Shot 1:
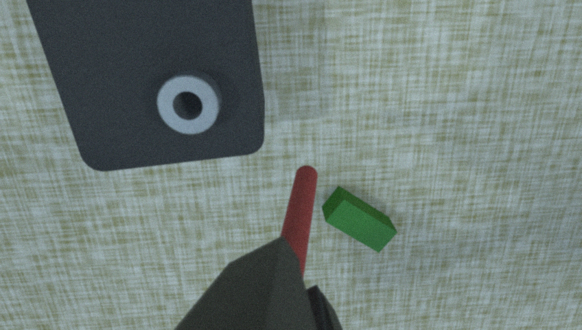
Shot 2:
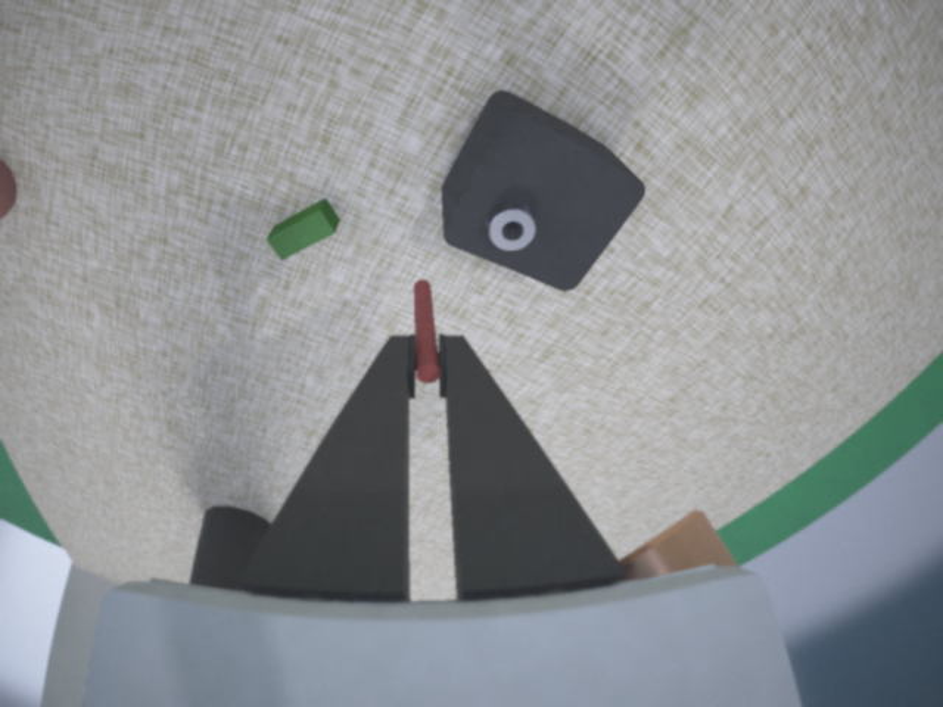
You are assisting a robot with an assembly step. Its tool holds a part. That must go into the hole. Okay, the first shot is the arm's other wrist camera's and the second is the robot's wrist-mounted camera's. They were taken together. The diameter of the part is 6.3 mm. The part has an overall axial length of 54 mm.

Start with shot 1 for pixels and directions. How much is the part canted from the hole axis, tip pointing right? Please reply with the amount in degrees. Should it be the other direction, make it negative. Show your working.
Tip at x=306, y=175
30 mm back along its center line: x=293, y=243
If it were straight, that would be at x=320, y=236
The difference has a component of 24.3 px left
At about 4.68 px/mm, that's 24.3 / 4.68 = 5.2 mm
Its tail end leans asin(5.2 / 30) = 10° that way, so its tip points right
Final answer: +10
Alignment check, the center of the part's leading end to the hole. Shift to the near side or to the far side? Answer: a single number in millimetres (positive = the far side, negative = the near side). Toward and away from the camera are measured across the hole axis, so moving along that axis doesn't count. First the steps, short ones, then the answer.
Shot 1: tip at x=306, y=175, hole at x=187, y=106
Shot 2: tip at x=422, y=287, hole at x=512, y=231
Let g be the gap along the axis, d the offset away from shot 1's camera, and s the offset to the right in shot 1
s ≈ 35.1 mm
In shot 1 it looks -3.7 mm out along the axis: 0.32 g + 0.82 d - 0.47 s = -3.7
In shot 2 it looks 9.2 mm out along the axis: 0.5 g - 0.76 d + 0.42 s = 9.2
Solving: g = 7.9 mm, d = 12.5 mm
Final answer: -12.5
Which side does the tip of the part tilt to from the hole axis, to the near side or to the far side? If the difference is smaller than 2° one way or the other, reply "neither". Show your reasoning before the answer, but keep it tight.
Tip at x=306, y=175
30 mm back along its center line: x=293, y=243
If it were straight, that would be at x=320, y=236
The difference has a component of 11.7 px to the far side
At about 4.06 px/mm, that's 11.7 / 4.06 = 2.9 mm
Its tail end leans asin(2.9 / 30) = 6° that way, so its tip points to the near side
Final answer: near side
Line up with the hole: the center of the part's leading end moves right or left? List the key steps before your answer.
Tip at x=306, y=175, hole at x=187, y=106
Gap along the axis ≈ 7.8 mm
Pushed straight in, it lands at x=304, y=164
Its miss has a component of 123.1 px right
Scale that way ≈ 3.5 px/mm
Offset = 123.1 / 3.5 = 35.2 mm
Final answer: left
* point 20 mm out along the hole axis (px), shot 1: x=171, y=128
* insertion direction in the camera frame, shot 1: [-0.06, -0.40, 0.91]
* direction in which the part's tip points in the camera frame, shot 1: [0.13, -0.46, 0.88]
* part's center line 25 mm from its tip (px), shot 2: x=424, y=320
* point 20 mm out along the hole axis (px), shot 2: x=522, y=260
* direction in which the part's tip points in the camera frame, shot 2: [-0.12, -0.53, 0.84]
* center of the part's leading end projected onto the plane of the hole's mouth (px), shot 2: x=422, y=275
